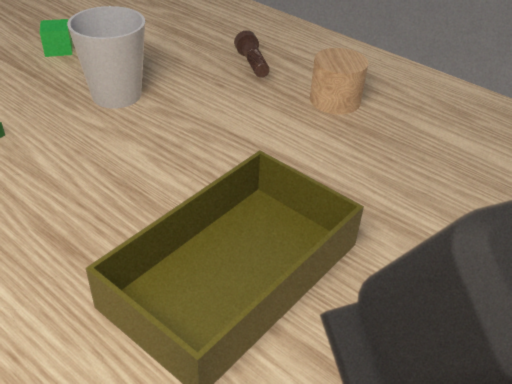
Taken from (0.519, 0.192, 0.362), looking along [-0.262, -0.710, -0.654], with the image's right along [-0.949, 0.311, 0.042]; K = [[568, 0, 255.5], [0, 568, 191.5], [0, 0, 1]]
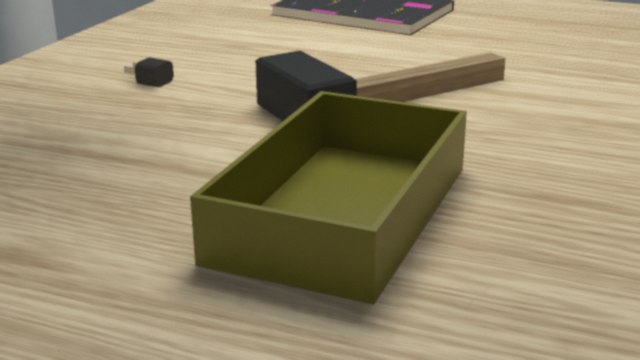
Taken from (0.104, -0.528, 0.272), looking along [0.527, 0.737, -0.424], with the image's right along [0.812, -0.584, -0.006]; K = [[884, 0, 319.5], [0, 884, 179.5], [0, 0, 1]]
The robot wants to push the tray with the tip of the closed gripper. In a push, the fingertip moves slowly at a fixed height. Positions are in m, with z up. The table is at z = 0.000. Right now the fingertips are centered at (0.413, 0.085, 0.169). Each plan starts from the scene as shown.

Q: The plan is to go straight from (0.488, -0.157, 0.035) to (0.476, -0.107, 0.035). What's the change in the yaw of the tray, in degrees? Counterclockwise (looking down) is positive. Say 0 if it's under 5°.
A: 21

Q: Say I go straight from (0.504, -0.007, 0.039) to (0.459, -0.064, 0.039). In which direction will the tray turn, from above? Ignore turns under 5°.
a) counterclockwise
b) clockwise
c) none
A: c

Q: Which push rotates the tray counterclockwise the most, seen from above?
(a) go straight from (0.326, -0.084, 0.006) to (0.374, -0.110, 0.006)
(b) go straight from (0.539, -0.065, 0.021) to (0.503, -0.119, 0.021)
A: (a)

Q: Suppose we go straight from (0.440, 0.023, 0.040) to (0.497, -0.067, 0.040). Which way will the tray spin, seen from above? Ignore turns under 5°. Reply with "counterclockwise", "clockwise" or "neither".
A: clockwise

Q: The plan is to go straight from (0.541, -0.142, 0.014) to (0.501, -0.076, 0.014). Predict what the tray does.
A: It slides, and turns counterclockwise by about 30° (seen from above).

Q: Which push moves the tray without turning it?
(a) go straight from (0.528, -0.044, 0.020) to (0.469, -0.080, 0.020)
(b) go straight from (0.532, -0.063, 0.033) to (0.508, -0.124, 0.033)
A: (a)
